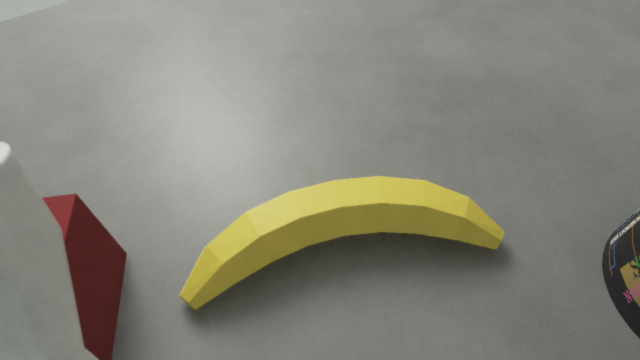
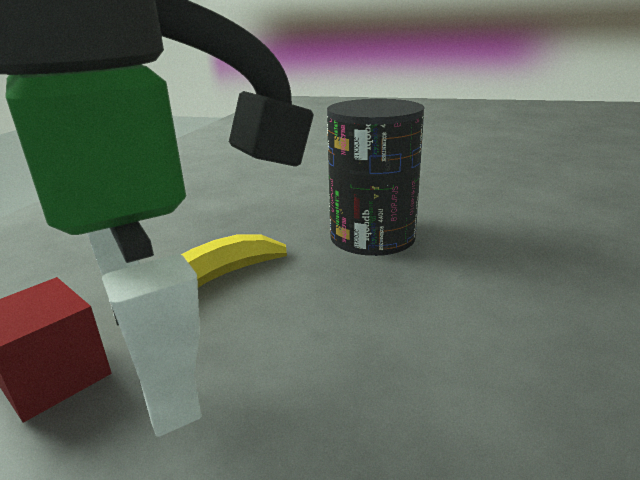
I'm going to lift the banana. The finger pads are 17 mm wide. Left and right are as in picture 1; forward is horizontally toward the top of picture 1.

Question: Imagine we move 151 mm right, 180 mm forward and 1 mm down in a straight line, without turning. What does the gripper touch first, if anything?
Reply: Nothing
